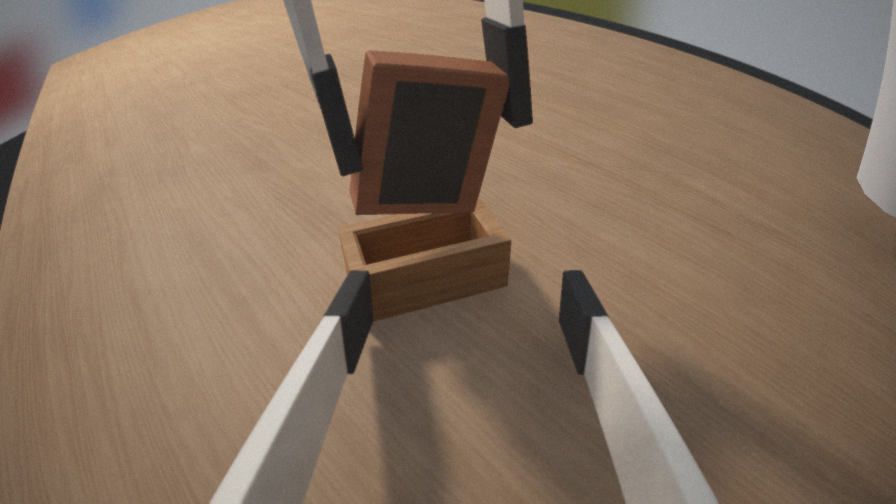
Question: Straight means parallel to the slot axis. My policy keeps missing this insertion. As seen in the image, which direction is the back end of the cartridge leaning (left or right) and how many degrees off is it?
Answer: Right, 12 degrees
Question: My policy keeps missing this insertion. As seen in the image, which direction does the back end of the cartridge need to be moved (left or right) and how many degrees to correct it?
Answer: Left, 12 degrees
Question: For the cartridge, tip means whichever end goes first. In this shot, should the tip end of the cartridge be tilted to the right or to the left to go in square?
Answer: It should be tilted to the right.
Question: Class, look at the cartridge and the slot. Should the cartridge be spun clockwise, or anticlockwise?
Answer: anticlockwise
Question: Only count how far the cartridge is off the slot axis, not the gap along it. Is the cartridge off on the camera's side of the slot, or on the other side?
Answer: the camera's side
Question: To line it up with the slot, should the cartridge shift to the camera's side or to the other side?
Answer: the other side
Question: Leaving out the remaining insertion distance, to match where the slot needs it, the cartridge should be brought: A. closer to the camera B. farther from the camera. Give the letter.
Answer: B
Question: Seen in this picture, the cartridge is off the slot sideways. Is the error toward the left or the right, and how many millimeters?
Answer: Toward the left, 3 mm
